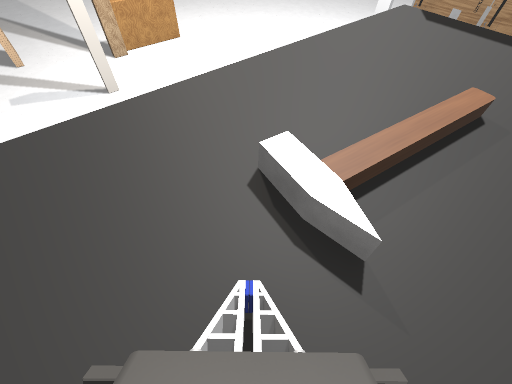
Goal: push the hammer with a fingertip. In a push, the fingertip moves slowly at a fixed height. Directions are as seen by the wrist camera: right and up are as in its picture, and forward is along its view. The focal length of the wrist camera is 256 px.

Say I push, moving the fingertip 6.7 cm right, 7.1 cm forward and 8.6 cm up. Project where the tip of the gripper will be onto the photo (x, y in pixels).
(326, 162)

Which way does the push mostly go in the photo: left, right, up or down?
up

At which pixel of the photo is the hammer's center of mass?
(321, 176)

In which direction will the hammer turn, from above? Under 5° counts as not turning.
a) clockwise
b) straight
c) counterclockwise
b

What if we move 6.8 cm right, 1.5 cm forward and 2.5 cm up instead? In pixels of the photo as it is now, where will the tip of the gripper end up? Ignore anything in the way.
(350, 243)
